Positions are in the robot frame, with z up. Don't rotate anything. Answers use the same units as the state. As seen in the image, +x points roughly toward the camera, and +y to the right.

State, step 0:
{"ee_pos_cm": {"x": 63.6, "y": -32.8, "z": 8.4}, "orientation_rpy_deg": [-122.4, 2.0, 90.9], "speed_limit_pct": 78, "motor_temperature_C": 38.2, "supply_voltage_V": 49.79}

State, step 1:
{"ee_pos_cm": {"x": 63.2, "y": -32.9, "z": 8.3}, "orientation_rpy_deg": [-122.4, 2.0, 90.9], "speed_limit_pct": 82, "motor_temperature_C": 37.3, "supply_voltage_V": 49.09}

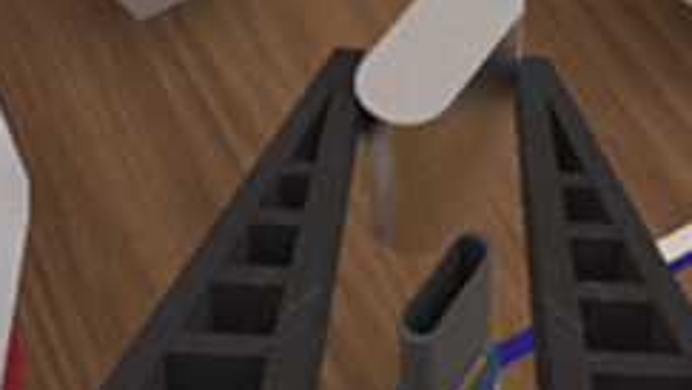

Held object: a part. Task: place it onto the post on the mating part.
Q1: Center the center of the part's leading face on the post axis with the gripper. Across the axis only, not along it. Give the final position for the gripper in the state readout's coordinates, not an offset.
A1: {"x": 63.2, "y": -32.9, "z": 8.3}
